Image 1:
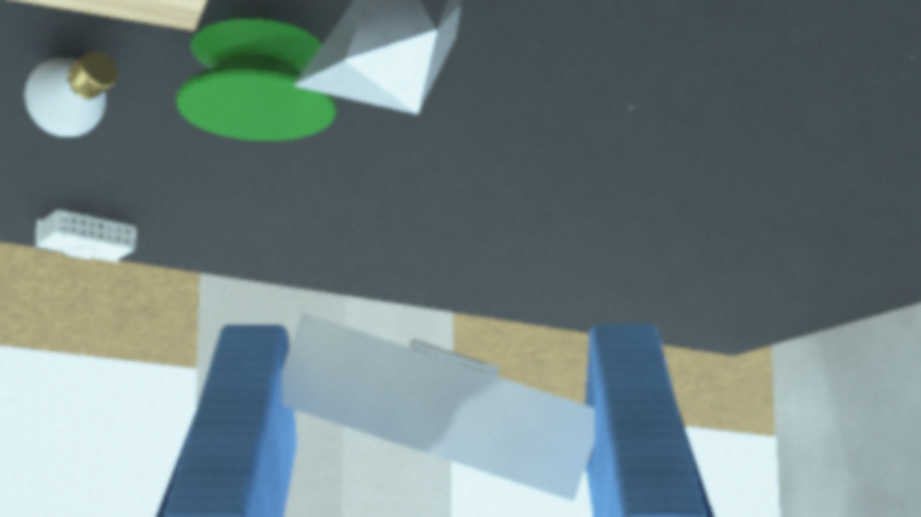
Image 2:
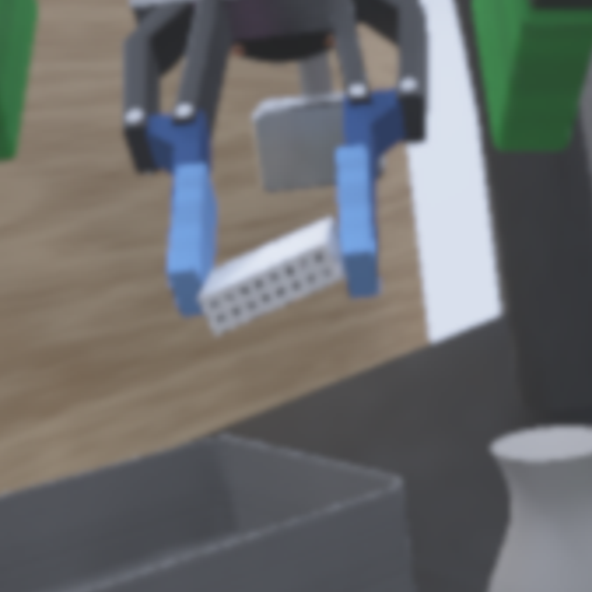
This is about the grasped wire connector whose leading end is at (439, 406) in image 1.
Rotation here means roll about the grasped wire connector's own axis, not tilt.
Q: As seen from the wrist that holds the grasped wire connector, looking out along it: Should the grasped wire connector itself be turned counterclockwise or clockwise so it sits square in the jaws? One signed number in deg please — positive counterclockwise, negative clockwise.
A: 18
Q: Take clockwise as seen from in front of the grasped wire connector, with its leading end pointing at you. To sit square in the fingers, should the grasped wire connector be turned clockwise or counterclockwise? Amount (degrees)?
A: 18° clockwise
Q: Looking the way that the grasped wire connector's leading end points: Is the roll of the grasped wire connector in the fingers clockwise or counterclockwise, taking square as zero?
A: clockwise
